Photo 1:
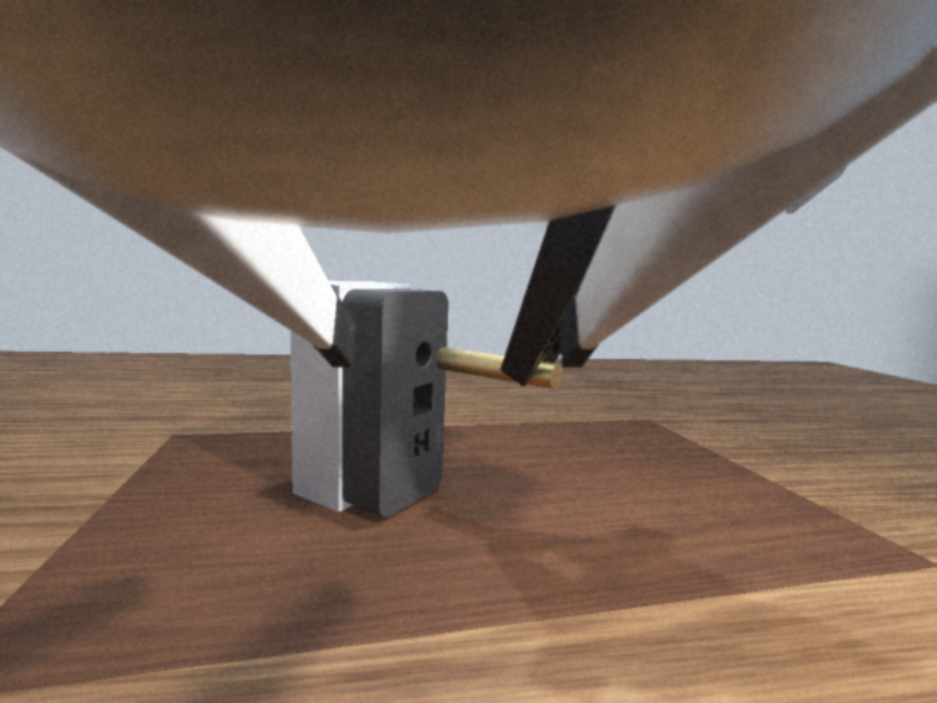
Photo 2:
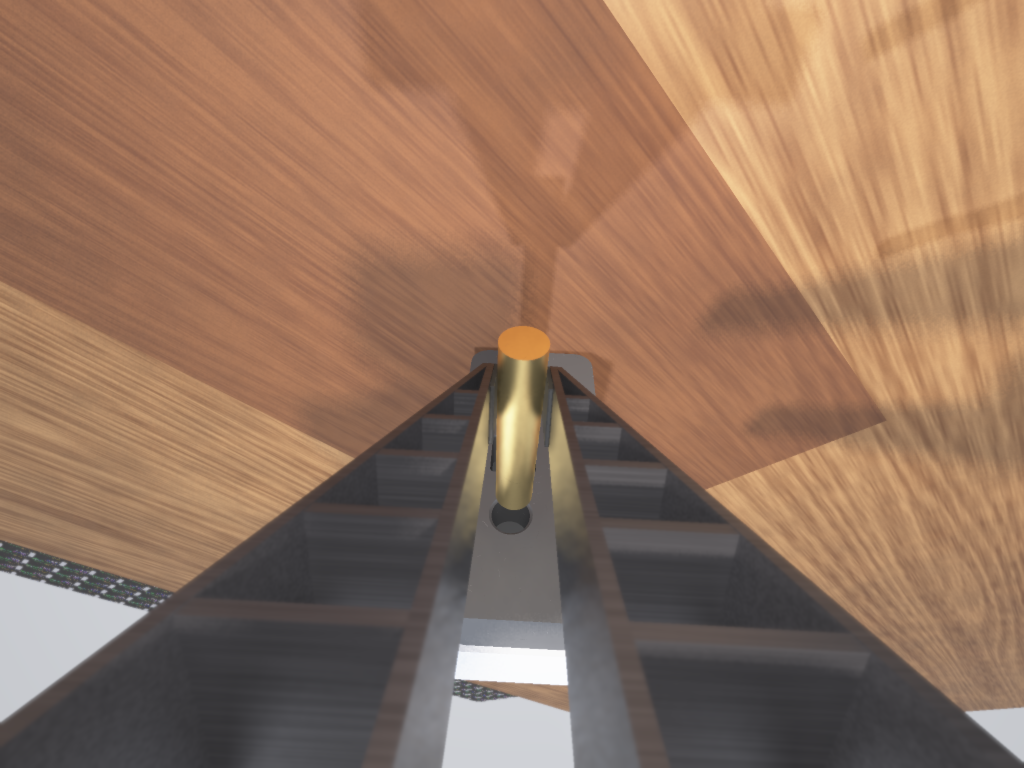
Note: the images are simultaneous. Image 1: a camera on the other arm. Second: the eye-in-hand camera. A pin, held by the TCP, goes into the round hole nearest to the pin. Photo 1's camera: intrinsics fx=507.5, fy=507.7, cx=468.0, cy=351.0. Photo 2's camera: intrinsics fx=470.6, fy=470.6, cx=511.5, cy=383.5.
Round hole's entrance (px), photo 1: (424, 354)
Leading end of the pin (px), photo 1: (442, 358)
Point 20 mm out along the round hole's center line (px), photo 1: (452, 359)
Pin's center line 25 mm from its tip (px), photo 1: (479, 364)
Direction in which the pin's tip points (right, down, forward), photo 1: [-0.84, -0.12, 0.53]
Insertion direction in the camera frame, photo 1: [-0.84, -0.12, 0.53]
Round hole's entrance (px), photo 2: (510, 513)
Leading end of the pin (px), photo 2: (513, 493)
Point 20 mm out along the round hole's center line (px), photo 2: (512, 484)
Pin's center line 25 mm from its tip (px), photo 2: (516, 451)
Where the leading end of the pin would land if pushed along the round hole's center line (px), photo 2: (512, 513)
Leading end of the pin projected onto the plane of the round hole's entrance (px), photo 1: (423, 355)
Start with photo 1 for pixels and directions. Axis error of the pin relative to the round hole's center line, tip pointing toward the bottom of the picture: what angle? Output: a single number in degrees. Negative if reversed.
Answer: 0
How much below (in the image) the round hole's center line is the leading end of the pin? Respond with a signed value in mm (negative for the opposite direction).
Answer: 0.5
